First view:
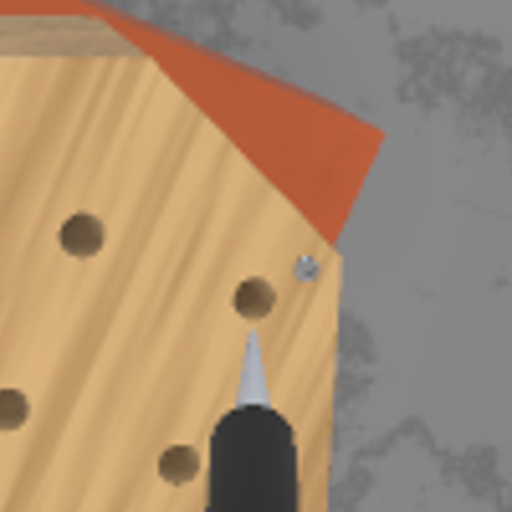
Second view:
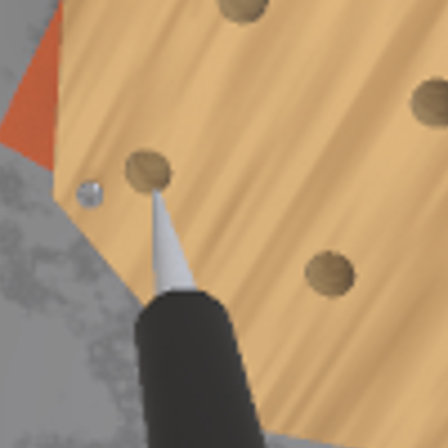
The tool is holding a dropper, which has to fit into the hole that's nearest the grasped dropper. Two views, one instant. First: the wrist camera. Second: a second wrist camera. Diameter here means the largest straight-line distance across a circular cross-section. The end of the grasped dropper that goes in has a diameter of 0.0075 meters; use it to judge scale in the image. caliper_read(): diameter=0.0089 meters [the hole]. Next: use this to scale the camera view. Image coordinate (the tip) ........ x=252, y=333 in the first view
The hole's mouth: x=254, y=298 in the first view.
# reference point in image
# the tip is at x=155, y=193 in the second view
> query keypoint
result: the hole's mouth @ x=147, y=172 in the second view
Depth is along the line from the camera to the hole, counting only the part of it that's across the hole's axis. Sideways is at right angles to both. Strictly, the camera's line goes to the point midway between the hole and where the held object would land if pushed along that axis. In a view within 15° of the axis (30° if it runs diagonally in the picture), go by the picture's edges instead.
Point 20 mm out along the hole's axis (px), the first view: x=283, y=332
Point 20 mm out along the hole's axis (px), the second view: x=124, y=213
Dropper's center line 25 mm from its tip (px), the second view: x=168, y=255
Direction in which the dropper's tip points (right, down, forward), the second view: [0.01, -0.25, 0.97]
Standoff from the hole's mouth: 14.3 mm
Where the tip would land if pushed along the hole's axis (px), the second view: x=171, y=165
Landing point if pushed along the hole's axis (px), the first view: x=233, y=309
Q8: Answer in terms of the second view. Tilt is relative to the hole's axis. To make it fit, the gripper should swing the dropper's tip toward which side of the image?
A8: Right
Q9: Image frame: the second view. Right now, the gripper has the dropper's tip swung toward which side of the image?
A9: Left
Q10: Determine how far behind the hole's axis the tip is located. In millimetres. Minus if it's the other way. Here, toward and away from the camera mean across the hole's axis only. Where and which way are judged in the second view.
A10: -3.6
